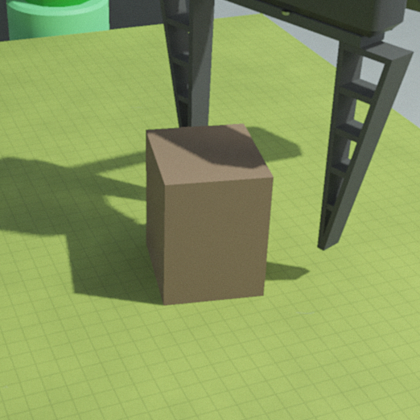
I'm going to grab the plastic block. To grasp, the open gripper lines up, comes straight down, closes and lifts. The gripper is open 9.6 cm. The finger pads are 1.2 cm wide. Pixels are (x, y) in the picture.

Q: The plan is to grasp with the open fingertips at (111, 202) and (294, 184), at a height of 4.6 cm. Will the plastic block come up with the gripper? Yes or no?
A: Yes
